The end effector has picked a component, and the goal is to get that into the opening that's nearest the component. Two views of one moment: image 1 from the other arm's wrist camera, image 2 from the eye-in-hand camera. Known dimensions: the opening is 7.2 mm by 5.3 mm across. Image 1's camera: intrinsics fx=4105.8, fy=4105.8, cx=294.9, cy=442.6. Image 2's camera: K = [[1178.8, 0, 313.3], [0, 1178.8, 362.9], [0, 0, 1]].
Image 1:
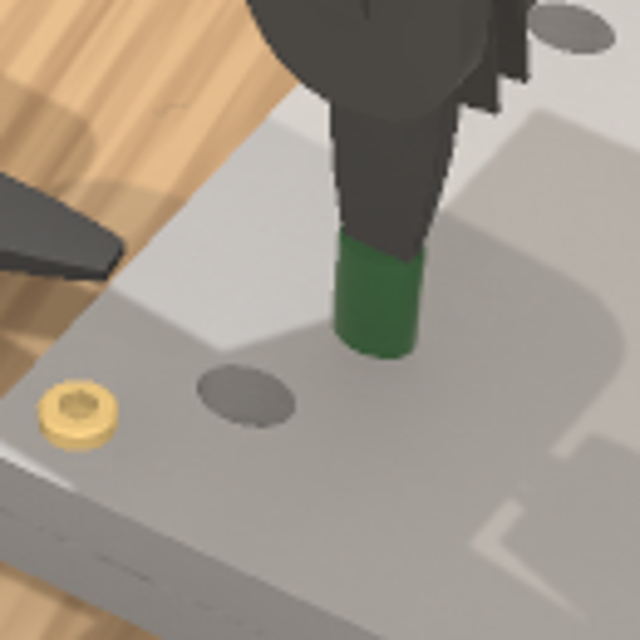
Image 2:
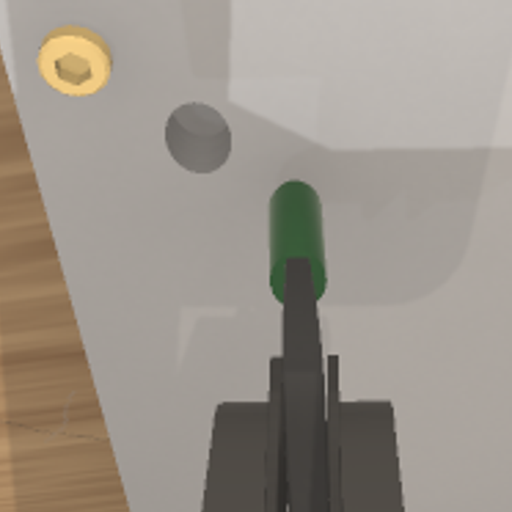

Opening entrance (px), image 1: (246, 395)
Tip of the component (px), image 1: (373, 335)
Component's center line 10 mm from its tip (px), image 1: (383, 223)
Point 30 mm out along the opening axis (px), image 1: (259, 55)
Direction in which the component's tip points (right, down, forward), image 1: [-0.05, 0.72, 0.69]
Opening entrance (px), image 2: (198, 139)
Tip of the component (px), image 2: (295, 208)
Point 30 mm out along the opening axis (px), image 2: (170, 439)
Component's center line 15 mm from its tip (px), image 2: (301, 345)
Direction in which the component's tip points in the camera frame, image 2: [-0.04, -0.76, 0.65]
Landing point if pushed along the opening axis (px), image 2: (295, 187)
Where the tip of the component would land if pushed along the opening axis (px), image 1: (371, 361)

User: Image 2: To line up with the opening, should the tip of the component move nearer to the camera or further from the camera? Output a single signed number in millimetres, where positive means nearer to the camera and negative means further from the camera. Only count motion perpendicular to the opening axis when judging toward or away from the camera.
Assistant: 4.5

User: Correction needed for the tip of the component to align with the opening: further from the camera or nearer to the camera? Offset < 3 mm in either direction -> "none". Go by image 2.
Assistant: Nearer

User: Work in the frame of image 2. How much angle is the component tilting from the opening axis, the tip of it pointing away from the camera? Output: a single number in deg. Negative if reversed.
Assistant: 0

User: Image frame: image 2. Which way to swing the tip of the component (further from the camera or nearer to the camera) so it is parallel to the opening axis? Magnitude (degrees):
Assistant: 0°

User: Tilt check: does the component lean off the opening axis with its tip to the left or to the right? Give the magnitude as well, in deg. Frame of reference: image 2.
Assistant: 2° left

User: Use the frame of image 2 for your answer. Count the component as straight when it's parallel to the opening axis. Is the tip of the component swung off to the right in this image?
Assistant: No.

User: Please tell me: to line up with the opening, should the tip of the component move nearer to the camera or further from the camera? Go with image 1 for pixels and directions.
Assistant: Nearer

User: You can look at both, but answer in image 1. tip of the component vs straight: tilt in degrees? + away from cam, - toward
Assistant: -2°

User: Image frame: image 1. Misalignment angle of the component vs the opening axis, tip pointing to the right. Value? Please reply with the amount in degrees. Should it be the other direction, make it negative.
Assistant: -1

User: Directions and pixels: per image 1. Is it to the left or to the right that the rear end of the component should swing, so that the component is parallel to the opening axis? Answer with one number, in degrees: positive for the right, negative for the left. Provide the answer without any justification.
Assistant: -1
